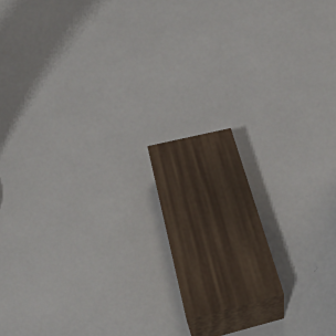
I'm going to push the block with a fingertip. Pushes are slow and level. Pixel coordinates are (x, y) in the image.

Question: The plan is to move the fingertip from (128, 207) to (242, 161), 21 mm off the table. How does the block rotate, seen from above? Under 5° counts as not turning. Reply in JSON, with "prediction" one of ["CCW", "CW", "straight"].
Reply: {"prediction": "CW"}

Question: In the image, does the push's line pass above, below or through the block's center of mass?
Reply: Above it

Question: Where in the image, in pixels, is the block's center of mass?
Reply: (213, 229)
